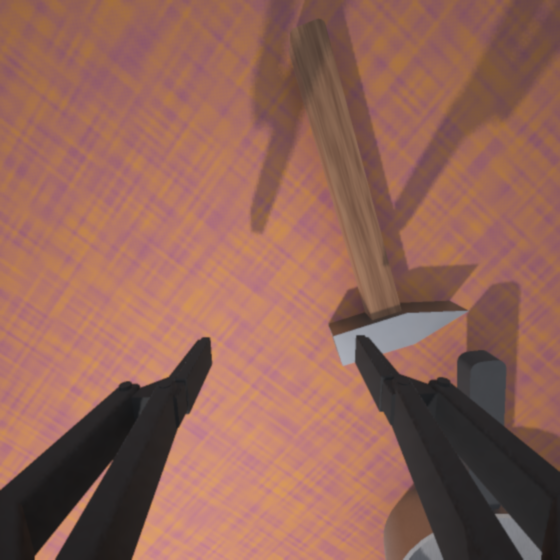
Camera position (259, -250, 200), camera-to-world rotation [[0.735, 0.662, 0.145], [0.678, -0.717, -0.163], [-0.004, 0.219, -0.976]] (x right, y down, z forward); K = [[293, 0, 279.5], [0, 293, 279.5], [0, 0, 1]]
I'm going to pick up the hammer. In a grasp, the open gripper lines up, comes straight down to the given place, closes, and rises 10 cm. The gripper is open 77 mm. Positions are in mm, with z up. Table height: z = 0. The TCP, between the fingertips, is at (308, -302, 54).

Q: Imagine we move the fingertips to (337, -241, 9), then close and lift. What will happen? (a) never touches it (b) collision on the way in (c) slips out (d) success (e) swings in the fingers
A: d

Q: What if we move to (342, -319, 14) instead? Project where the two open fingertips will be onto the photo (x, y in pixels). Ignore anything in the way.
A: (247, 371) and (357, 370)

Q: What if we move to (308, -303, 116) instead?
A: (166, 436) and (397, 434)

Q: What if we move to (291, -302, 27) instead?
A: (201, 314) and (325, 312)
